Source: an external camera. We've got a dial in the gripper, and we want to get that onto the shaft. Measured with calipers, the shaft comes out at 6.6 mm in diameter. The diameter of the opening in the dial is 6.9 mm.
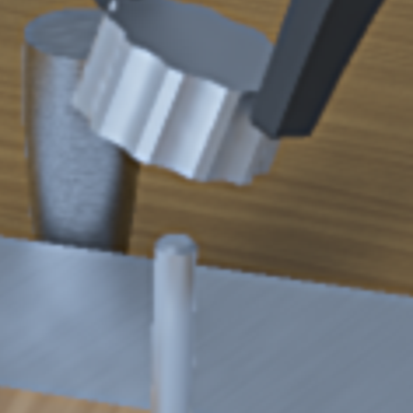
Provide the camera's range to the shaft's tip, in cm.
59.9 cm

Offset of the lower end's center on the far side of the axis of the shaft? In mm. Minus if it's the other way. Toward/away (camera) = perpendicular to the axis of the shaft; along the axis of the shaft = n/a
0.8

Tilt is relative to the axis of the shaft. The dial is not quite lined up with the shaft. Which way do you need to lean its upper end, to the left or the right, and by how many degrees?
To the left, 19°

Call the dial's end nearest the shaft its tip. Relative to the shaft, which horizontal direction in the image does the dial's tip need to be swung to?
Right

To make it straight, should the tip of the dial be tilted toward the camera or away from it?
The tip should be tilted 4° away from the camera.

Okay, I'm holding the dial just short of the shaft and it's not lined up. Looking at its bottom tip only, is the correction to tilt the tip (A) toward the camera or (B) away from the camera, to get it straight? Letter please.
B

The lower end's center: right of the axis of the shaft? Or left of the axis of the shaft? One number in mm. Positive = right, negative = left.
-1.4

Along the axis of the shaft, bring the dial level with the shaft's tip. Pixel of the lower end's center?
(167, 237)

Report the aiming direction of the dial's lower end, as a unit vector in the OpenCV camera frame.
[-0.31, 0.88, 0.35]

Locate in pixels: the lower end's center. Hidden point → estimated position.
(170, 131)

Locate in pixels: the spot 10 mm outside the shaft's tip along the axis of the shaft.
(178, 183)
